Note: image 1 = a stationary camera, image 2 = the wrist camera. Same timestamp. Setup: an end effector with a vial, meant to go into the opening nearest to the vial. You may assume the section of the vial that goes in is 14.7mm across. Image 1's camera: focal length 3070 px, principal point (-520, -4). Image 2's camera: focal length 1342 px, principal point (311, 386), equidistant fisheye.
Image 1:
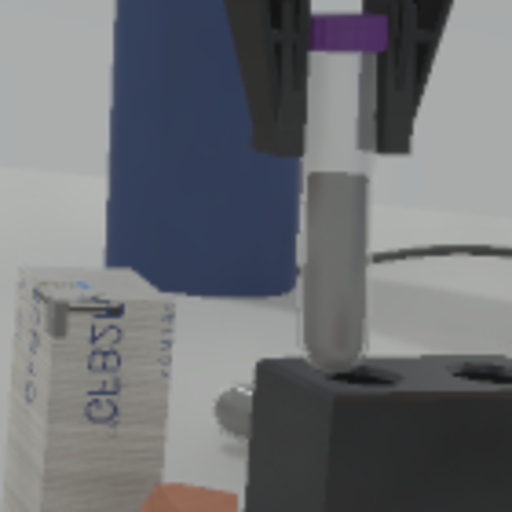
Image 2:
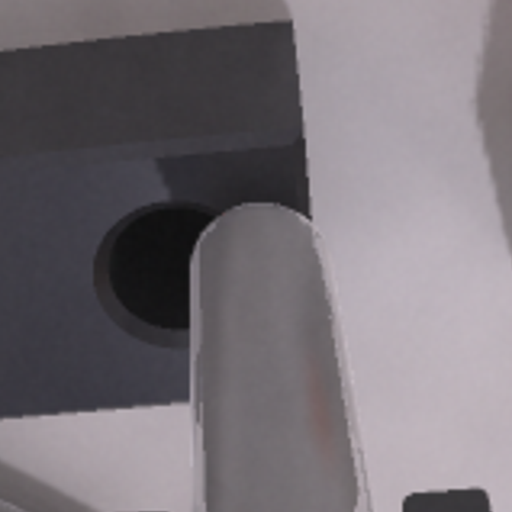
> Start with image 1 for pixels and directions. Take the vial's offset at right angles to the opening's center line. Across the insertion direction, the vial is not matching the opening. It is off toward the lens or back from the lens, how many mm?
Toward the lens, 8.8 mm.

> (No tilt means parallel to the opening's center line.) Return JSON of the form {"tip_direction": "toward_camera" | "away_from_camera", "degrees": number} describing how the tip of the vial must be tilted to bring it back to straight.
{"tip_direction": "away_from_camera", "degrees": 2}

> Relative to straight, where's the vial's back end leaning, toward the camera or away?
It's leaning away from the camera.

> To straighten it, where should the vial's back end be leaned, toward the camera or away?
It should be leaned toward the camera.

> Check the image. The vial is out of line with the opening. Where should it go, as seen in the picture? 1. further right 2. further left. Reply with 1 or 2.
1

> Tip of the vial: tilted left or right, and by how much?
Right by 3°

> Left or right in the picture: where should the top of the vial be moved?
Right

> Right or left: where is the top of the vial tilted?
left
